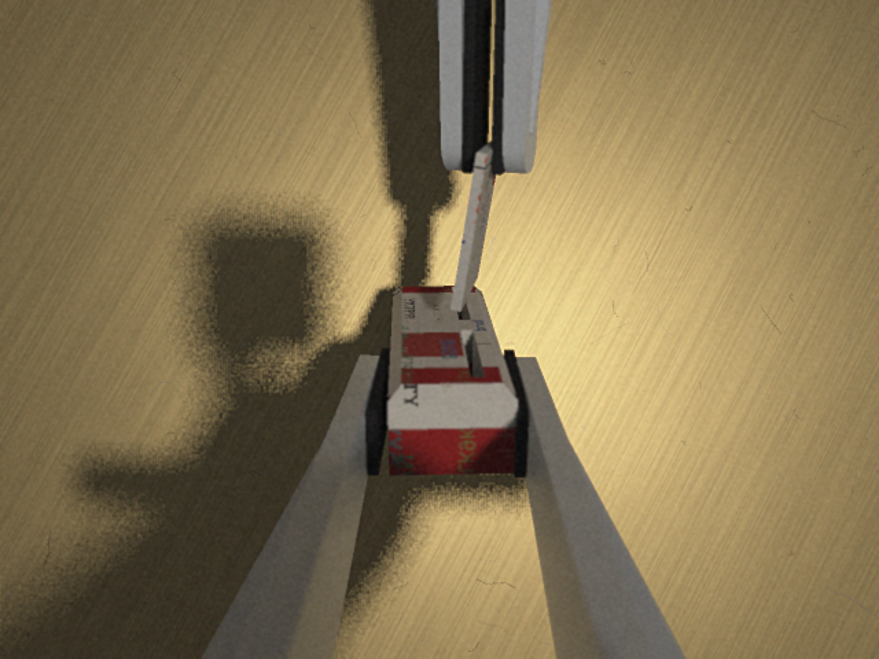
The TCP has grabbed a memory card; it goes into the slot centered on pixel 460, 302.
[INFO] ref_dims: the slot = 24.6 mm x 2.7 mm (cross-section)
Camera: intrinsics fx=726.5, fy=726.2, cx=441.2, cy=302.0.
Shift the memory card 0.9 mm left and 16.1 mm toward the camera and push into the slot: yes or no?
No. That move goes the wrong way. Tilt the memory card's rear end 8 degrees left, pivoting on its leading end. Roll it 14 degrees counterclockwise, as seen from its rear end. Move the memory card 0.9 mm left and 16.1 mm away from the camera. Then push it straight in.
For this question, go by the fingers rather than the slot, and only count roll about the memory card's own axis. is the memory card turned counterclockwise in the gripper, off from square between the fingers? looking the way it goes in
yes
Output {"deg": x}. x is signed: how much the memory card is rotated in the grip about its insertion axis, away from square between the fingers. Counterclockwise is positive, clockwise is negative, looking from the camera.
{"deg": 7}
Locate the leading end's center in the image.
(465, 293)
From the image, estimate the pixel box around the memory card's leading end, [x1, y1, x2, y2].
[450, 276, 477, 312]
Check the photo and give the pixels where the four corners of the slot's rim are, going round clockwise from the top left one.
(452, 287), (462, 287), (470, 320), (458, 320)
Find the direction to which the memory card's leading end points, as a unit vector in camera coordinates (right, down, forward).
[-0.15, 0.93, 0.35]
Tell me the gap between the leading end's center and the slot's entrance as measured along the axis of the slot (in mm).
7.6 mm
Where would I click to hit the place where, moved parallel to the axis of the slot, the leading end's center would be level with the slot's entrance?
(464, 326)
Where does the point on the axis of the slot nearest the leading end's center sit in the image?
(461, 272)
